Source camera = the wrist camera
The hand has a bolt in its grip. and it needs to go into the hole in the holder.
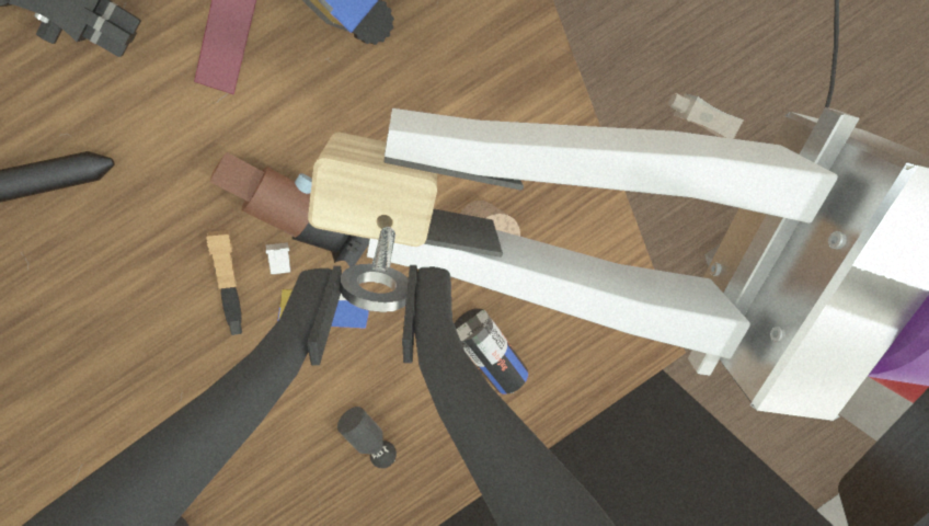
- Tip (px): [387, 233]
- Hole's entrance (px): [384, 222]
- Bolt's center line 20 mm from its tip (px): [379, 273]
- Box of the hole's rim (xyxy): [376, 214, 392, 229]
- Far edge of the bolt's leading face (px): [386, 240]
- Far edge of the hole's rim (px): [383, 229]
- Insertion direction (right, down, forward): [-0.04, -0.49, 0.87]
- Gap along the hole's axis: 11.5 mm
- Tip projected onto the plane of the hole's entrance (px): [391, 214]
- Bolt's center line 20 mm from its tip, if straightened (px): [380, 275]

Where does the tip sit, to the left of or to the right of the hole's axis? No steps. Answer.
Right

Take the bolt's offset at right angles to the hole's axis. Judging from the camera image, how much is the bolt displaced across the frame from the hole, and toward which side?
1.4 mm toward the right

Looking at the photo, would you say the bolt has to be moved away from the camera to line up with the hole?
Yes

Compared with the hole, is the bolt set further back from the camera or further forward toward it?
Further forward
